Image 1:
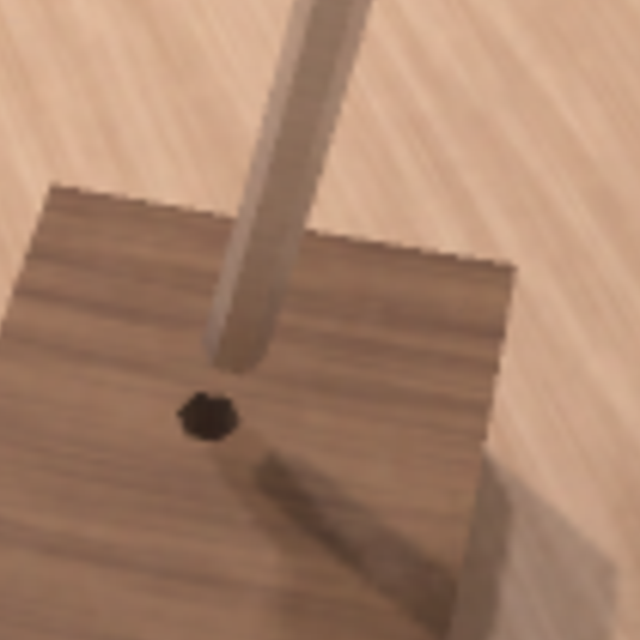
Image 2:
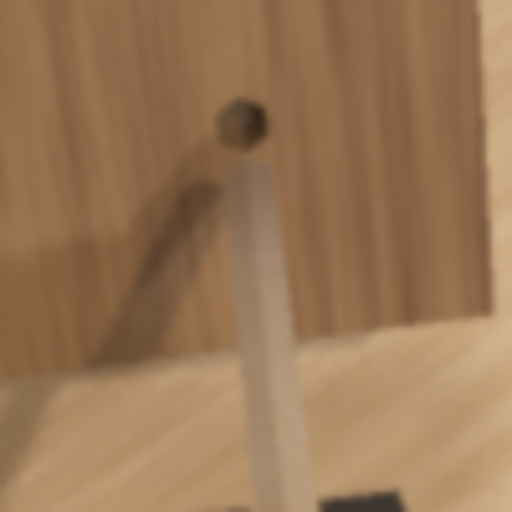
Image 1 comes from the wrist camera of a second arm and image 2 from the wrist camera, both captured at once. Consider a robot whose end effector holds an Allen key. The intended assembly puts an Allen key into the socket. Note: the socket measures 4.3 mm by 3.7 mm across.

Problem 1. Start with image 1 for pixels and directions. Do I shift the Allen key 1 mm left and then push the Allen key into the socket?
Not yet. Tilt the Allen key's back end 7.2° left, pivoting on its tip. Then make that move, and slide it straight in.
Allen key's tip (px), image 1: (232, 352)
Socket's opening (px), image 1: (208, 417)
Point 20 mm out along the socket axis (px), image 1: (222, 214)
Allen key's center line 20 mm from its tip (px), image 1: (293, 144)
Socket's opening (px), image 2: (242, 125)
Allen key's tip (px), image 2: (247, 181)
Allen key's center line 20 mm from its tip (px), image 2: (266, 342)
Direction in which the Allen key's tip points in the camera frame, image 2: [-0.02, -0.69, 0.72]
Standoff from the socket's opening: 7 mm
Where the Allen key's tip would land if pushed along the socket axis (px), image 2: (243, 141)
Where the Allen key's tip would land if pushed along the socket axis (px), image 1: (227, 421)
